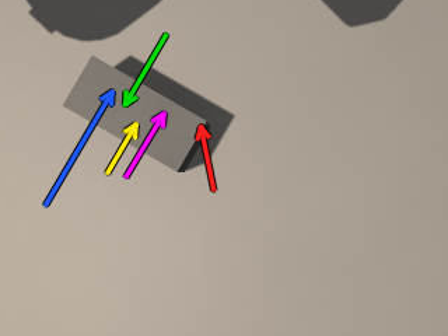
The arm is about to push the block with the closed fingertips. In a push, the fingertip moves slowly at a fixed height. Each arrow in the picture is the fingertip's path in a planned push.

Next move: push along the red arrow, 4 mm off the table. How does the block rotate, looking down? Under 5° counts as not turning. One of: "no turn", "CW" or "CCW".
CCW
